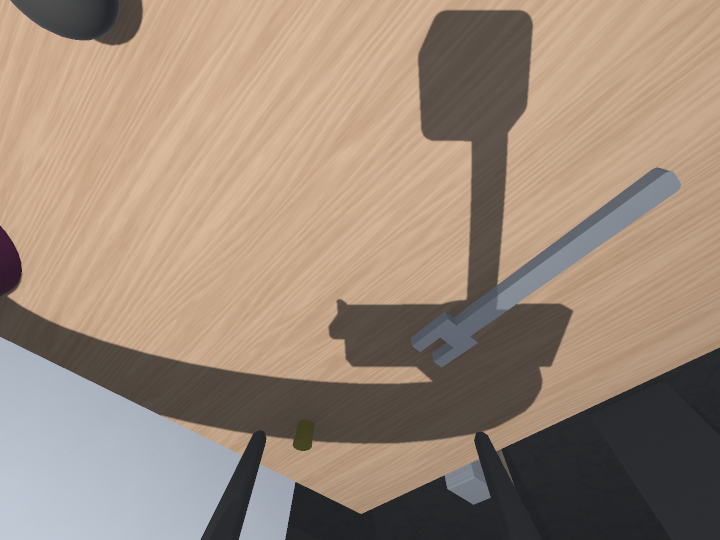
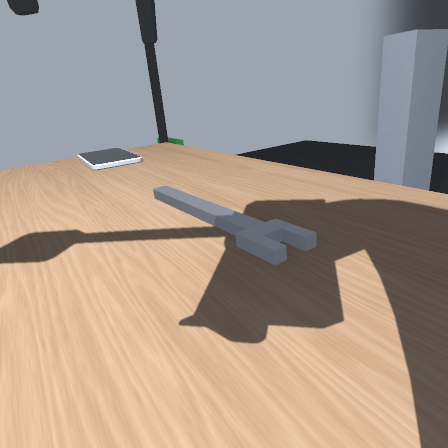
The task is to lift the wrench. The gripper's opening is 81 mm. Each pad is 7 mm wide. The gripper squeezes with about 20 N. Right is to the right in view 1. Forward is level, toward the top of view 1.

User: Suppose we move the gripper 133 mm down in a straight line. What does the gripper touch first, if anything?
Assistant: The table
